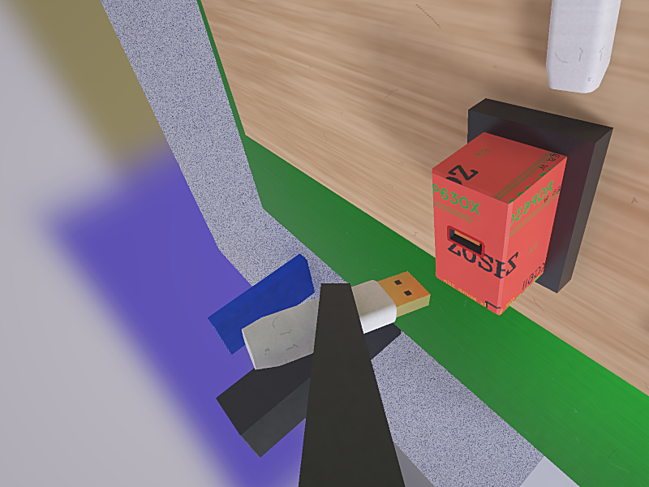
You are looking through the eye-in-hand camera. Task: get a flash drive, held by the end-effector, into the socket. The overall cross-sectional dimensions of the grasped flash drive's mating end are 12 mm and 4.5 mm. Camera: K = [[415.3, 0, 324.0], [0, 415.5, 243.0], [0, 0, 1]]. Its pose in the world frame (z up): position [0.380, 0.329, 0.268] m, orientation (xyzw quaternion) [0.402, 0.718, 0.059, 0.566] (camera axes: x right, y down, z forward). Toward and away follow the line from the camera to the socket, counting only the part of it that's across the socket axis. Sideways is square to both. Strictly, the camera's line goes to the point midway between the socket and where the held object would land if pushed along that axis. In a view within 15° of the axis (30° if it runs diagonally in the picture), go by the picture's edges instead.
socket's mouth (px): (465,241)
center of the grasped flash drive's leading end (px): (418,287)
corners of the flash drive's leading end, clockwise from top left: (407,270), (431,294), (429,305), (406,281)
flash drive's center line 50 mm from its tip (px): (261,344)
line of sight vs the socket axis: 54 degrees
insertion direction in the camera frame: [0.76, -0.54, 0.35]
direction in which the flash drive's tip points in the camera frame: [0.91, -0.27, 0.32]
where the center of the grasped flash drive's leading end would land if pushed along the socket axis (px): (467,246)
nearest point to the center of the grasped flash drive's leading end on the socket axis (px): (415,282)
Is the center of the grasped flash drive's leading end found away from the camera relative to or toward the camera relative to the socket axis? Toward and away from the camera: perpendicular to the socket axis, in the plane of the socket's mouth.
away
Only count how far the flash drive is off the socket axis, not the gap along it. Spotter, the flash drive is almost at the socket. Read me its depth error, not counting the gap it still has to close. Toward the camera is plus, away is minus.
-1.1 mm
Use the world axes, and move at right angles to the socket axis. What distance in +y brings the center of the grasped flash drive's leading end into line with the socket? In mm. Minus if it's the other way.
-1.4
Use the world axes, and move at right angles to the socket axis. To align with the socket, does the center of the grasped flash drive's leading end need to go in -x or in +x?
-x
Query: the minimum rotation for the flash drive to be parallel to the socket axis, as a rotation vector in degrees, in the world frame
[-17, 6, 0]
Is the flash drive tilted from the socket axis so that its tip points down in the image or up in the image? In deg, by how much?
down, 17 degrees
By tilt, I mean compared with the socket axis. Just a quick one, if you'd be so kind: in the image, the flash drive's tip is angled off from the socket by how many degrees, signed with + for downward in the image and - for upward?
+17°
